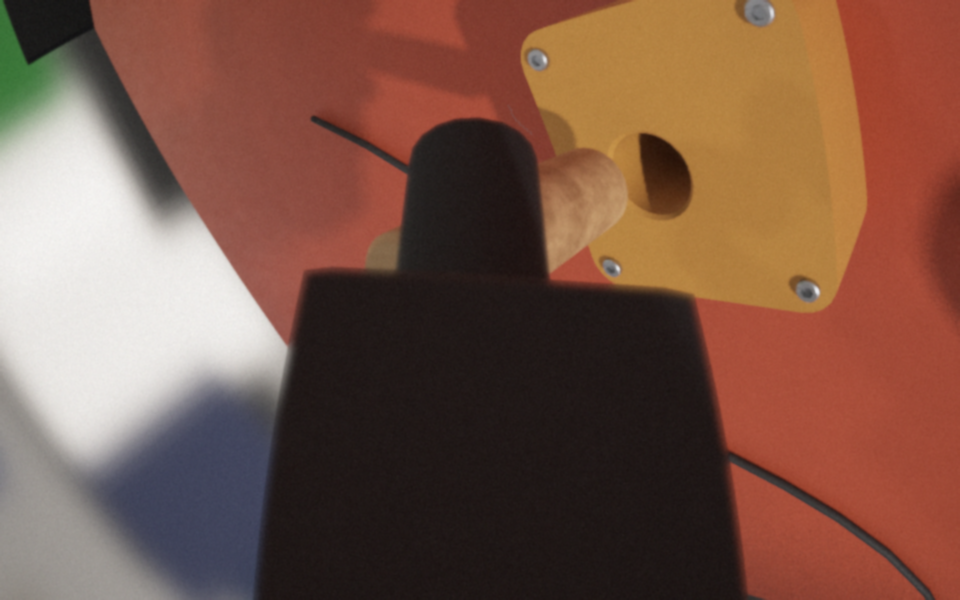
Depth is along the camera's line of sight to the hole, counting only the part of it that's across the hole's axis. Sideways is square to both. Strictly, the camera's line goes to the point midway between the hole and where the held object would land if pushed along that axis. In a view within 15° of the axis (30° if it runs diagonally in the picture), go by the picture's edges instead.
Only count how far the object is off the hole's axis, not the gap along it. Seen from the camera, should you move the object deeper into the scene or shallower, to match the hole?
Shallower
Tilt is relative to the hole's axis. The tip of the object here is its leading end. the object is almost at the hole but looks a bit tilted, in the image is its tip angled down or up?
its tip is angled down.
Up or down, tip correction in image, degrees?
Up 4°
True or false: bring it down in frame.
True
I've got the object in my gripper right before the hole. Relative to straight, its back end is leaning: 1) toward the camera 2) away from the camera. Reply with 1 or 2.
1
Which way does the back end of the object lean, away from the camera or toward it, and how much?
Toward the camera, 15 degrees.
